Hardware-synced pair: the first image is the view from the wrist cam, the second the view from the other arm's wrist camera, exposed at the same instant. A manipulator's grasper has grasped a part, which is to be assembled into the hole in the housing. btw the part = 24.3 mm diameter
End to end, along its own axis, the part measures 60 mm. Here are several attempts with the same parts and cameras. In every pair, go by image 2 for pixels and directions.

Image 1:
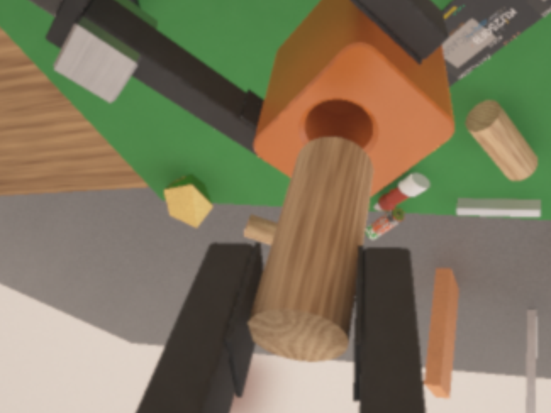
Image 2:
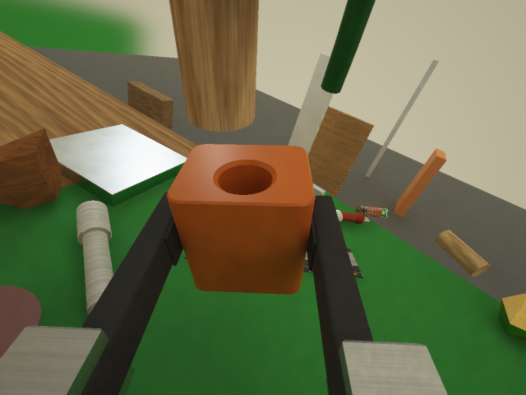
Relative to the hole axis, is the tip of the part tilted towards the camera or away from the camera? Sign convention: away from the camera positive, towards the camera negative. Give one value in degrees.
4.0
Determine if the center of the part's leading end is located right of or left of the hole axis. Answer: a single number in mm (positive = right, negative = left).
-7.4
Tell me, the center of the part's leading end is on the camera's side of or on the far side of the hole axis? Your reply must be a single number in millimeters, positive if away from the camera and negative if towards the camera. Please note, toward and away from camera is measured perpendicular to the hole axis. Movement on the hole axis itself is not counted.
-4.1

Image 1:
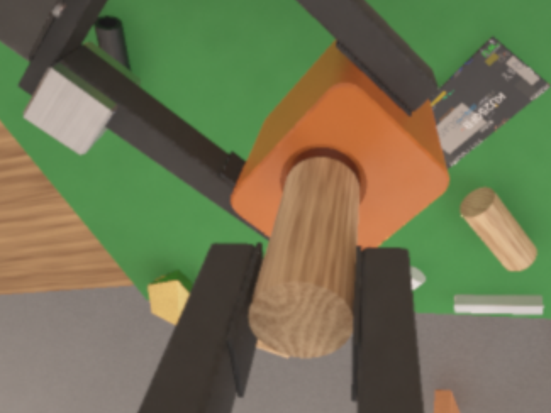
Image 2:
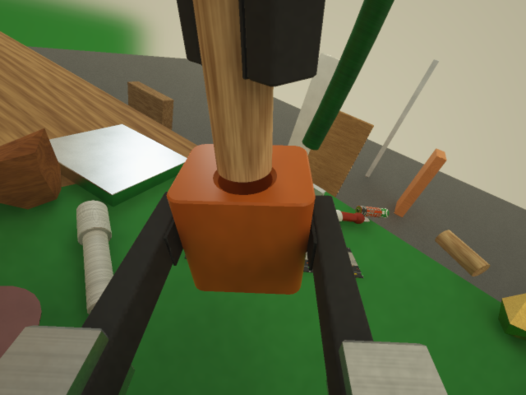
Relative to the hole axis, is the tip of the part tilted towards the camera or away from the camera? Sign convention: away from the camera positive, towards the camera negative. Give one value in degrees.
0.0
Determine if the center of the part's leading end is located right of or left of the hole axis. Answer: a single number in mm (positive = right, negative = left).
0.0
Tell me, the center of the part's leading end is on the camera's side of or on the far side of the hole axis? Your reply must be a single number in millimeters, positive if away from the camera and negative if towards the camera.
0.0

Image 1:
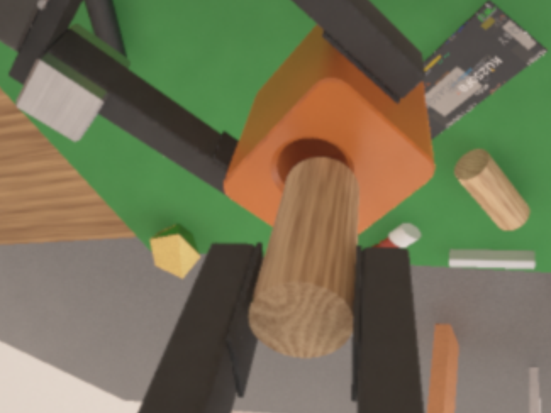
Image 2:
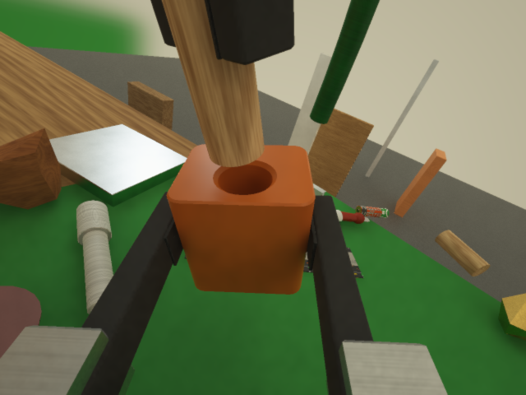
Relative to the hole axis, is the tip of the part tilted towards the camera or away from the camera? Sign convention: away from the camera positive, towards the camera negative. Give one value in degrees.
4.0
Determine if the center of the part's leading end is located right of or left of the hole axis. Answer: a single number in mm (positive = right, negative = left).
-2.9
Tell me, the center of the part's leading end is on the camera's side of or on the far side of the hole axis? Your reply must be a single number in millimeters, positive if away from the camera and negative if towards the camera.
3.2

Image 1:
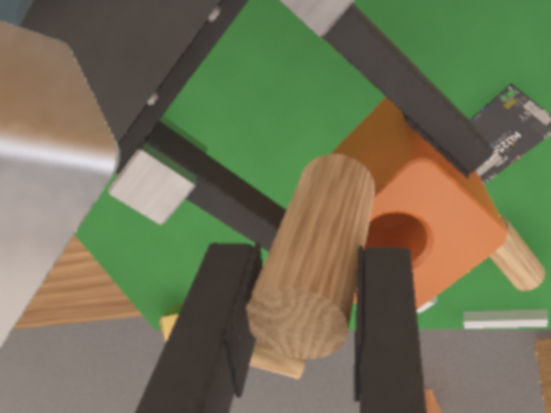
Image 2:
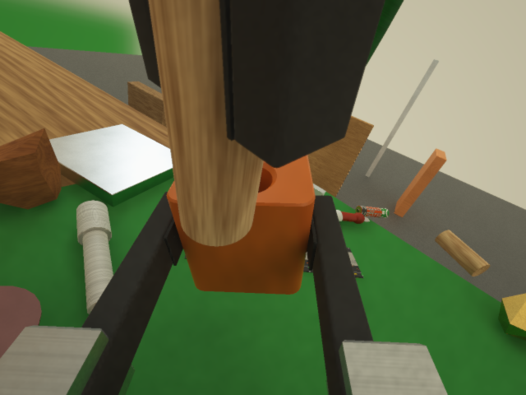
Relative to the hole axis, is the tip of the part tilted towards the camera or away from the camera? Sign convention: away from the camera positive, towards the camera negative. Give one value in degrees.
7.5
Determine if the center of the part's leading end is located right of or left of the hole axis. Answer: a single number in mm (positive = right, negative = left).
-12.2
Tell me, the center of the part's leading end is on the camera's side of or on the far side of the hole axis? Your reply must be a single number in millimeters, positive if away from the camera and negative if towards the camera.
-31.2

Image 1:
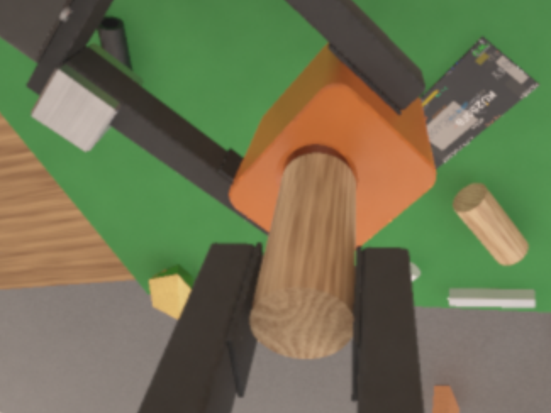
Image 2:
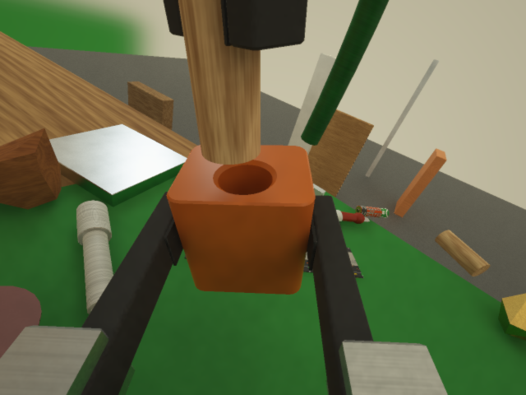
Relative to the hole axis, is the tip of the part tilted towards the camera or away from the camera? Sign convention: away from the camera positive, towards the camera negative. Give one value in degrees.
-2.3
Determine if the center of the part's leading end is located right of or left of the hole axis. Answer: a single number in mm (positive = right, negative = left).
-5.1
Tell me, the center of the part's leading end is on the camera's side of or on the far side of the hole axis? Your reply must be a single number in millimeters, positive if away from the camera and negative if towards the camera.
-1.0
